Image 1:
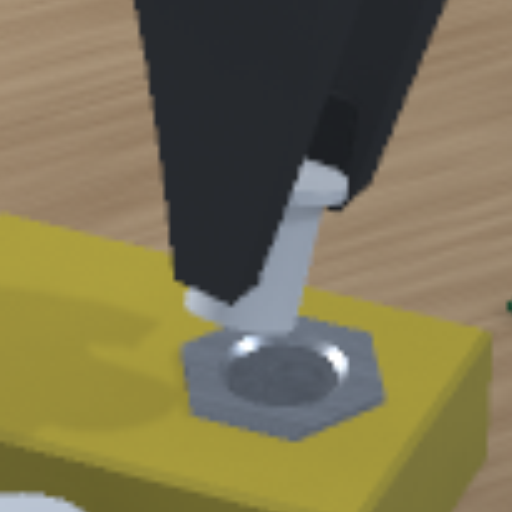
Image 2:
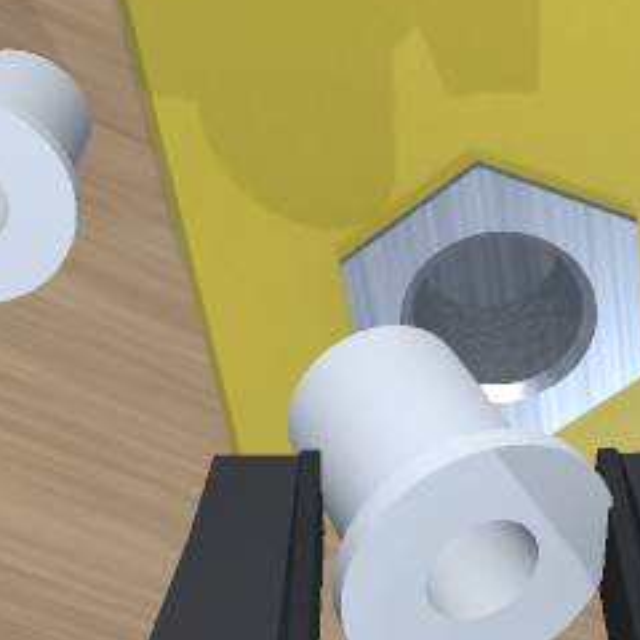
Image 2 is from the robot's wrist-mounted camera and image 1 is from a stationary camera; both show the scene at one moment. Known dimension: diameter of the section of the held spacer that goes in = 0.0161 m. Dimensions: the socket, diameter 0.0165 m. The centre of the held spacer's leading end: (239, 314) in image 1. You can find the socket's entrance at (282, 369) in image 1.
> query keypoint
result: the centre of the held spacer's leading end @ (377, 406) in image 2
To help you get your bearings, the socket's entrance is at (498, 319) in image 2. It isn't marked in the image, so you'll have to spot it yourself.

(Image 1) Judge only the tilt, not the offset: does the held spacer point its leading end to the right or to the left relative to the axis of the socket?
left

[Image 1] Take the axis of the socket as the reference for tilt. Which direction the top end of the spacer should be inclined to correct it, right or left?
It should be inclined to the left.

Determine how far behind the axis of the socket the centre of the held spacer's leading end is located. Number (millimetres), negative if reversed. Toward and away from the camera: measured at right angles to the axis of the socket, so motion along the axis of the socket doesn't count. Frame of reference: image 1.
-9.8

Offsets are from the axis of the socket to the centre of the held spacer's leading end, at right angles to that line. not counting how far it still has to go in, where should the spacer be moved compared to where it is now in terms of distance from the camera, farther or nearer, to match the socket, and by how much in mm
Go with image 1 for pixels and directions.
farther, 9.8 mm

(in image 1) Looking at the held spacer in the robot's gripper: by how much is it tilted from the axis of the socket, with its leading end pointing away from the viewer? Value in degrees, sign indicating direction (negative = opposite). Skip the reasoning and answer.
-17

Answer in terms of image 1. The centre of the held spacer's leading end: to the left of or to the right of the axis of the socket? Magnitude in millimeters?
6.4 mm left

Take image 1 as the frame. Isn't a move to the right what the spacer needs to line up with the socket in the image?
Yes
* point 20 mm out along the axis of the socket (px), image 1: (286, 250)
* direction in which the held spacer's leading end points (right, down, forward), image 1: [-0.24, 0.97, 0.04]
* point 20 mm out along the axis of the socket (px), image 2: (518, 441)
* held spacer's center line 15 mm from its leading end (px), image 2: (446, 514)
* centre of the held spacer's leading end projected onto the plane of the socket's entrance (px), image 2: (376, 316)
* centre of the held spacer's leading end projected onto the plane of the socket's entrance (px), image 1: (237, 407)
